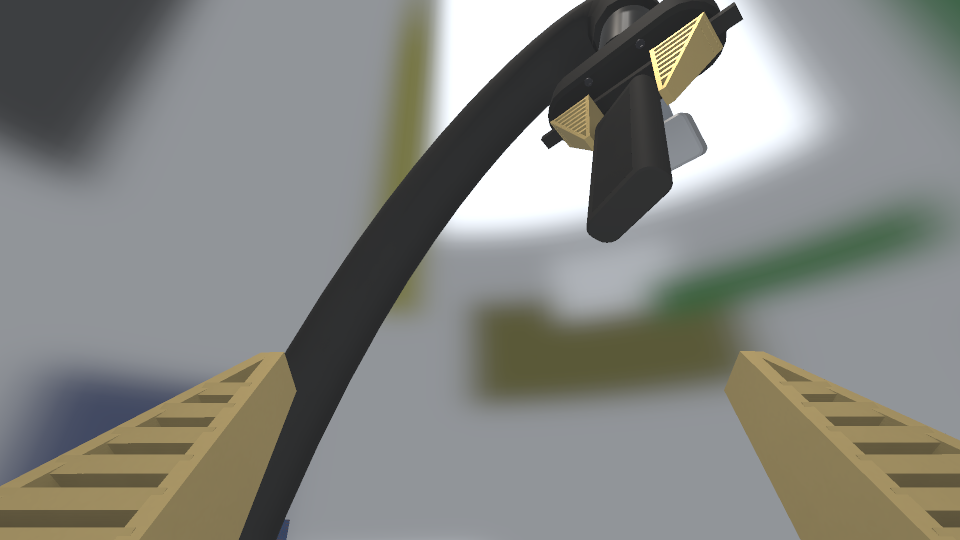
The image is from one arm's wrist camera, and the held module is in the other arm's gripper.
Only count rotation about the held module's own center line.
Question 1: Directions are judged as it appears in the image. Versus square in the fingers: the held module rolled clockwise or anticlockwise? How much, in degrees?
Anticlockwise, 20°

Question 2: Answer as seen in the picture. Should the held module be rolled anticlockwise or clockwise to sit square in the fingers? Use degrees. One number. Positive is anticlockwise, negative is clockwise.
-20

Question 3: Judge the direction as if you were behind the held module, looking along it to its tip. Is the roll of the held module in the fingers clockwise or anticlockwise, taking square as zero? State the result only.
Clockwise

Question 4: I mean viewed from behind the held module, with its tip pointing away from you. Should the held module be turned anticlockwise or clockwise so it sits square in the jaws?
Anticlockwise
